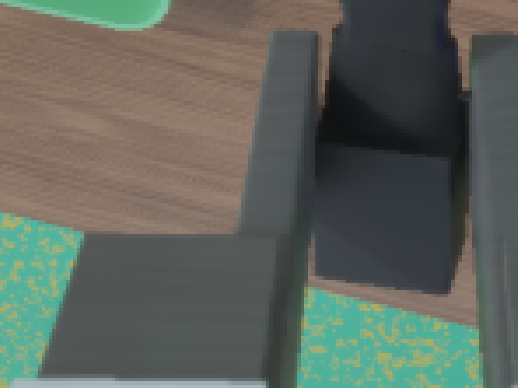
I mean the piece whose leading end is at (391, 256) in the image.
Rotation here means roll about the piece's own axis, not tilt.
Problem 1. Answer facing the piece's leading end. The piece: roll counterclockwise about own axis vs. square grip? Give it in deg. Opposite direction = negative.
12

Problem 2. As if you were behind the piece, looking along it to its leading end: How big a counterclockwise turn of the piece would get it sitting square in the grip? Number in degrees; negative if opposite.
12

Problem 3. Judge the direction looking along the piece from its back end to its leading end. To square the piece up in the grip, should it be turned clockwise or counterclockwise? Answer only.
counterclockwise

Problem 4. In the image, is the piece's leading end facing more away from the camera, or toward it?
away
